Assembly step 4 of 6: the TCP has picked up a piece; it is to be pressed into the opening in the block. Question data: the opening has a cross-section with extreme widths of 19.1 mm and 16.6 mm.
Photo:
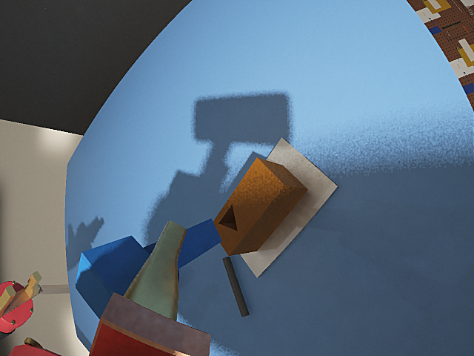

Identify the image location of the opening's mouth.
(229, 219)
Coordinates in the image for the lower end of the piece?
(211, 232)
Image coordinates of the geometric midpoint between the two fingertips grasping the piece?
(165, 248)
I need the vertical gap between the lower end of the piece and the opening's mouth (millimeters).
22
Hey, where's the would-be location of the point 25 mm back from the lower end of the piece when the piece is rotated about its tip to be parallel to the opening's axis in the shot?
(177, 233)
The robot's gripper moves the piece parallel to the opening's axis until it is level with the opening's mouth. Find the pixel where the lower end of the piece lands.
(235, 230)
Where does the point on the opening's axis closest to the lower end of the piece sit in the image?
(205, 219)
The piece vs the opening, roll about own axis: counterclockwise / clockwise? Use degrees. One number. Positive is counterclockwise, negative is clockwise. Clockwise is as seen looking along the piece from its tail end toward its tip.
+4
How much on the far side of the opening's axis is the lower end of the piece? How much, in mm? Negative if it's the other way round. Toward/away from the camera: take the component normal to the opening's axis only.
-5
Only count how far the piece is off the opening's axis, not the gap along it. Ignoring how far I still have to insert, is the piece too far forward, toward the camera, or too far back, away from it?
It's too far forward.
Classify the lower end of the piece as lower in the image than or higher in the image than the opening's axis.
Lower
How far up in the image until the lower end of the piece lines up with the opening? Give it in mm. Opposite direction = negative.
+8
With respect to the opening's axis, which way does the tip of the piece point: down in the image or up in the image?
Up
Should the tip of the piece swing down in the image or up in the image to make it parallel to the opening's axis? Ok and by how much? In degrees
13° down
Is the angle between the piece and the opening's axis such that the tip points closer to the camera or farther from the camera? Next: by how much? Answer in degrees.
17° farther
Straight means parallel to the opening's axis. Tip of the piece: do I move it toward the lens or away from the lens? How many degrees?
Toward the lens, 17°
